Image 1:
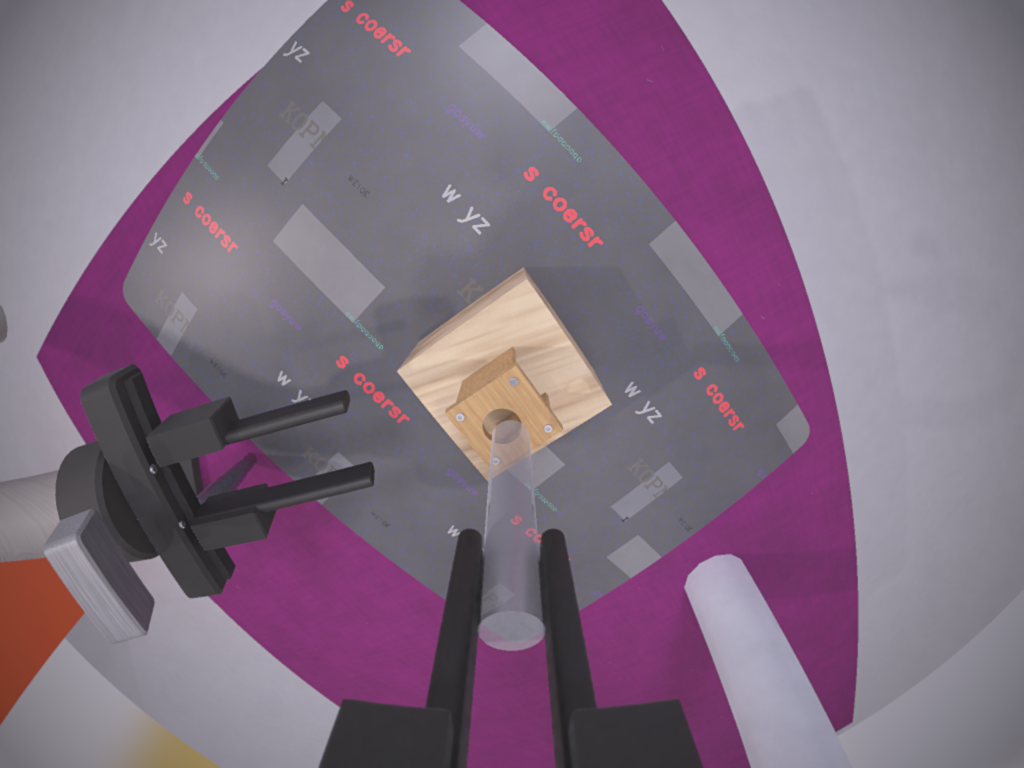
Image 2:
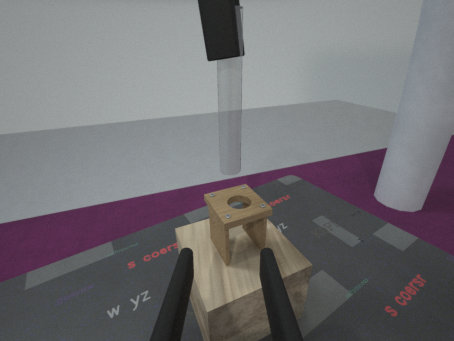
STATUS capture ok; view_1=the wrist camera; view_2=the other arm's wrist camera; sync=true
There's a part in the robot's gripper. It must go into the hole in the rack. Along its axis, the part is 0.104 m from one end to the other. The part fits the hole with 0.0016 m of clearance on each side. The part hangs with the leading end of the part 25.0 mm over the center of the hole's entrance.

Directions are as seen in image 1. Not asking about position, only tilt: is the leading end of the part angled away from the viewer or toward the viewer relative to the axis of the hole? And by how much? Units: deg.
0°
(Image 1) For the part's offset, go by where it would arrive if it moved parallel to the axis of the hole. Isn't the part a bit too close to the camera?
Yes
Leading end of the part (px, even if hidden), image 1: (510, 435)
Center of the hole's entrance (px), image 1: (502, 426)
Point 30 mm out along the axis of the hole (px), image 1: (500, 456)
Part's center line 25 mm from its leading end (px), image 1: (510, 465)
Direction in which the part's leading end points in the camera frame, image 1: [0.00, -0.35, 0.94]
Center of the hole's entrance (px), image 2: (239, 201)
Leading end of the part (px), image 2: (230, 170)
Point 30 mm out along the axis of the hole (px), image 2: (239, 167)
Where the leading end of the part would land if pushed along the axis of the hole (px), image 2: (230, 198)
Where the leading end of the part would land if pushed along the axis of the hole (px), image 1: (510, 412)
